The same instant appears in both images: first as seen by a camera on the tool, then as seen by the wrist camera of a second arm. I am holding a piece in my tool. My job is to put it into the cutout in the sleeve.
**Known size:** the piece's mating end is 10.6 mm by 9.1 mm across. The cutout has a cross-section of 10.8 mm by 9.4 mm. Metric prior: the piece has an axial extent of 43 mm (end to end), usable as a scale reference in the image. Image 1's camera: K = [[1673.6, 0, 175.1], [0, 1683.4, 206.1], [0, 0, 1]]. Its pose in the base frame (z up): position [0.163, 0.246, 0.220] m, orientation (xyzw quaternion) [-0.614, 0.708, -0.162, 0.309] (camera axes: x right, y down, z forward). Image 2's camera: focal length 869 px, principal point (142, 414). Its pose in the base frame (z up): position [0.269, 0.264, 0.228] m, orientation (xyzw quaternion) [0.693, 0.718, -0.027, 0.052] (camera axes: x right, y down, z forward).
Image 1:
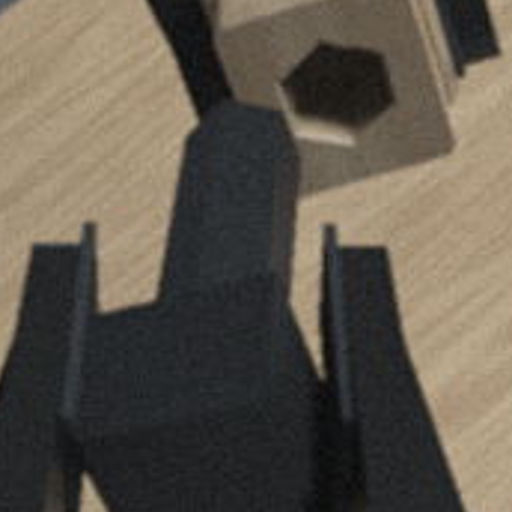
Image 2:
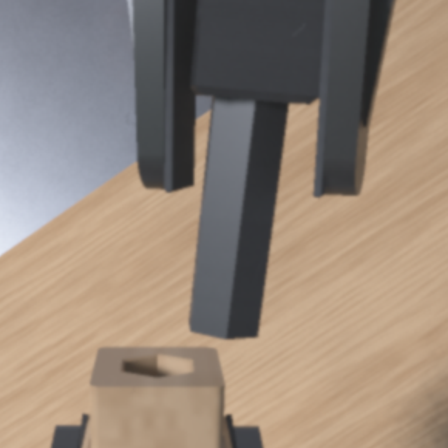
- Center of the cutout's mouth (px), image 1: (337, 94)
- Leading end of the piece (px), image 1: (243, 147)
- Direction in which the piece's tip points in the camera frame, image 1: [0.10, -0.57, 0.82]
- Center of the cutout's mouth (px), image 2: (157, 365)
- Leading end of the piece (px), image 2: (222, 329)
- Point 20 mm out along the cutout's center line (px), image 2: (157, 219)
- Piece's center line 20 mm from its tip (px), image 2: (240, 178)
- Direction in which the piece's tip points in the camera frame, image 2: [-0.08, 0.94, 0.34]
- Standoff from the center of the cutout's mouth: 5 mm
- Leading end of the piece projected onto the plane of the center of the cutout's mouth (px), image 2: (221, 366)
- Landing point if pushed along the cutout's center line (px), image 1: (242, 117)

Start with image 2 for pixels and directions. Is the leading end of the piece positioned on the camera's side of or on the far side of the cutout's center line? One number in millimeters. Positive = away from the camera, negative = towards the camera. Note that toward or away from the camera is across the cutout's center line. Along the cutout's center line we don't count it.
0

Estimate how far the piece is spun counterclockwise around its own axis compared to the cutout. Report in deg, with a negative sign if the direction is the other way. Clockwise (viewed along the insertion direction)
0.8

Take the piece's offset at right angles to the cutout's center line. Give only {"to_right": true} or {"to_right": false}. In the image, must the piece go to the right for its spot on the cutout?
{"to_right": false}

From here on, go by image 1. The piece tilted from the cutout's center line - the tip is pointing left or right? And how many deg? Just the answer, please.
4.8° right

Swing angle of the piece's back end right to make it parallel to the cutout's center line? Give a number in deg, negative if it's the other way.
4.8
